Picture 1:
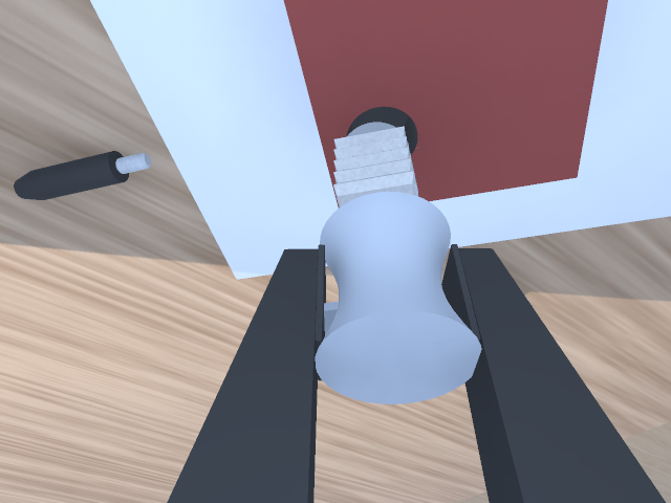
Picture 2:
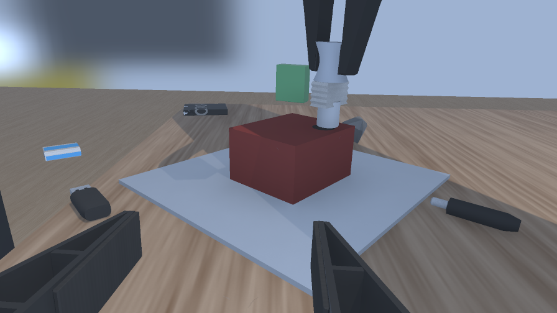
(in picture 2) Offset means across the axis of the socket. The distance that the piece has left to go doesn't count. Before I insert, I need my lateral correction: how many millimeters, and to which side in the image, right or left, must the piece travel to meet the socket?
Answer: 2.7 mm, left
